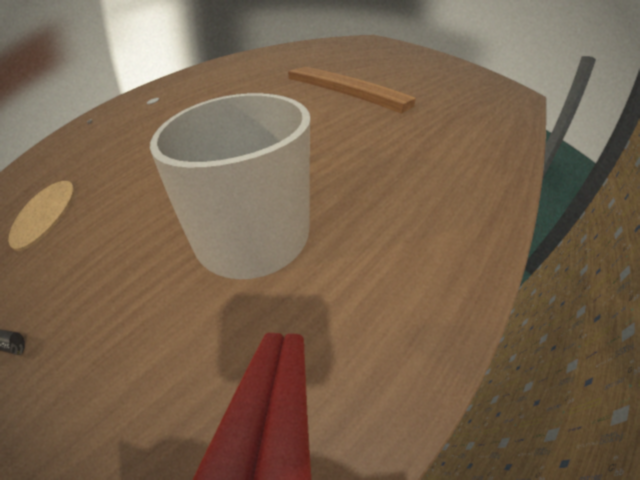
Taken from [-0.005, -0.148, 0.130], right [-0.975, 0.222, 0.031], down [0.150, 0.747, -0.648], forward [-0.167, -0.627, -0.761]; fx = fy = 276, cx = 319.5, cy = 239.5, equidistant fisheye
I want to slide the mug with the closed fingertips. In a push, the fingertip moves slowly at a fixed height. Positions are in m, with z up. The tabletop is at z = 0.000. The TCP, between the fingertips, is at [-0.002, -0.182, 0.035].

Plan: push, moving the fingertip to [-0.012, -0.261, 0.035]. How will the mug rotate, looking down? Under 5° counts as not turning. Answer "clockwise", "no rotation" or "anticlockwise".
anticlockwise
